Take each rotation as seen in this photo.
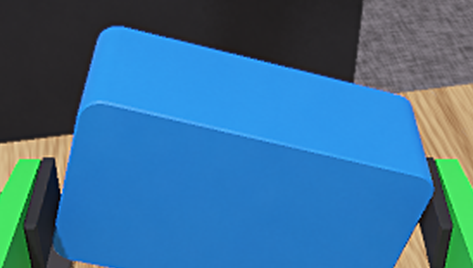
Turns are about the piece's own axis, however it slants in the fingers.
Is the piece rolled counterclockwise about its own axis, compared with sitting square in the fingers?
no
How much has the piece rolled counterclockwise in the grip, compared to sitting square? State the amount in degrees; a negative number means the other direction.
-16
